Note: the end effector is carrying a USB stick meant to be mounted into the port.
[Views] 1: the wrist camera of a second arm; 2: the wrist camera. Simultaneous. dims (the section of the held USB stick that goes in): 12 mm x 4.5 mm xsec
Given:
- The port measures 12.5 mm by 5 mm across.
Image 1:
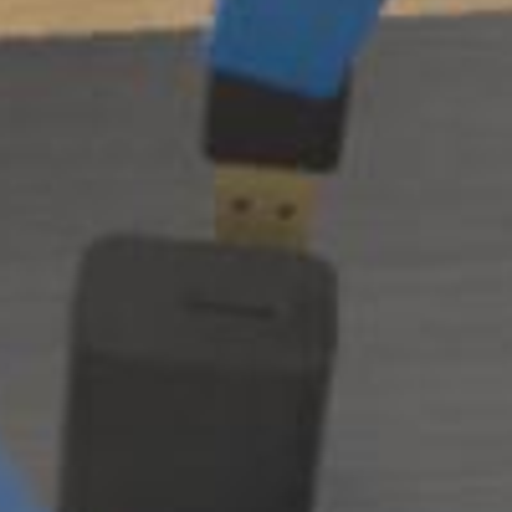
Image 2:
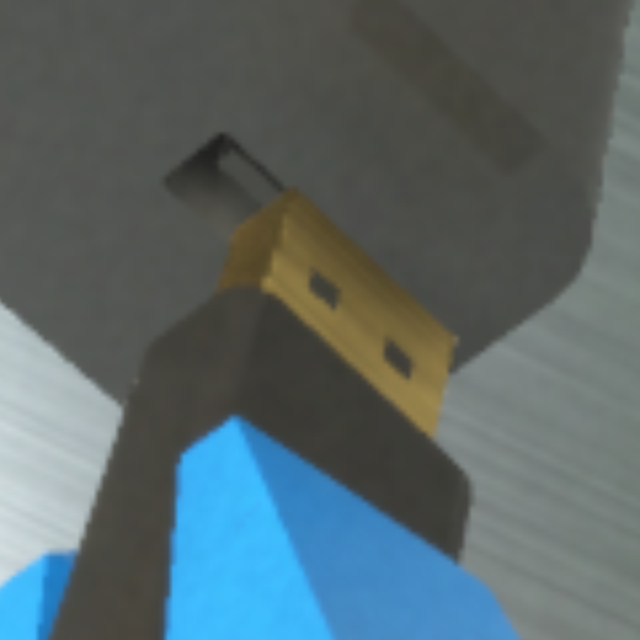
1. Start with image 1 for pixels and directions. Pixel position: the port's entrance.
(234, 302)
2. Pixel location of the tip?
(259, 240)
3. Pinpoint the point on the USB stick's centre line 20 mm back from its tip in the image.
(277, 94)
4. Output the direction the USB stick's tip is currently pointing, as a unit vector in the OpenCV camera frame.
[0.02, 0.85, 0.53]
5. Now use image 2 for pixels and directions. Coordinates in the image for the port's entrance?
(275, 233)
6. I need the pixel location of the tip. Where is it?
(345, 284)
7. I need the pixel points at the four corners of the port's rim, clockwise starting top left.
(158, 182), (222, 129), (391, 283), (326, 332)
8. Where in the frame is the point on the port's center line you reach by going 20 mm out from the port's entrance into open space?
(207, 460)
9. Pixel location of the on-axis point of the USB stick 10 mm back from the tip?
(315, 398)
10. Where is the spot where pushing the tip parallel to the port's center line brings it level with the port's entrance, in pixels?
(364, 212)
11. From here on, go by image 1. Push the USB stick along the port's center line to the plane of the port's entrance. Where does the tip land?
(254, 286)
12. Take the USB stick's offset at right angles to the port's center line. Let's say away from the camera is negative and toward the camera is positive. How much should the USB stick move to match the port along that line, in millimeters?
+4.6 mm
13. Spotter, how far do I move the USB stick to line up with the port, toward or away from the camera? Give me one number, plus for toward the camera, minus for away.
+4.6 mm
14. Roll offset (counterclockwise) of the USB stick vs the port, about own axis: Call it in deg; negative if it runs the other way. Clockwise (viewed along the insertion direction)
-1
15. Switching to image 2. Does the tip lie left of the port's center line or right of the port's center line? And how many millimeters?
right, 4.2 mm
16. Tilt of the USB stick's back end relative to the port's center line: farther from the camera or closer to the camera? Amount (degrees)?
0°
